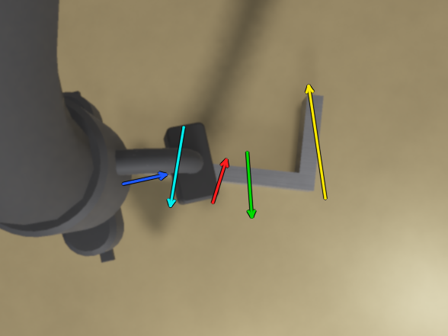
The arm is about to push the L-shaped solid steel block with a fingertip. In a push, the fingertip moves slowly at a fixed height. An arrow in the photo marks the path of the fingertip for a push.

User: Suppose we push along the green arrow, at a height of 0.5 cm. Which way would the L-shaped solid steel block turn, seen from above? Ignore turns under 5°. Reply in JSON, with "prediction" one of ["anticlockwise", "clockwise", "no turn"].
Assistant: {"prediction": "no turn"}

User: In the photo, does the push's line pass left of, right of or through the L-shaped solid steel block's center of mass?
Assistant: Through it

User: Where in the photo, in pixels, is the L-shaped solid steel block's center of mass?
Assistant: [247, 162]

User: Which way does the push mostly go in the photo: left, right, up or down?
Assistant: down
